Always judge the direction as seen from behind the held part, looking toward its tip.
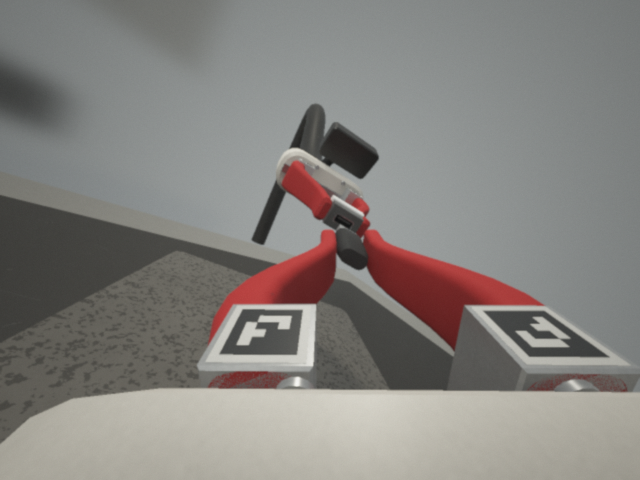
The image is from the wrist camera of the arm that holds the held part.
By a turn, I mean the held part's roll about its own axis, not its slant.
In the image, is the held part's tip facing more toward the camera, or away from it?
away

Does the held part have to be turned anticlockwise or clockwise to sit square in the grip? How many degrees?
31° anticlockwise

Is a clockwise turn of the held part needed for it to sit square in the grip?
no
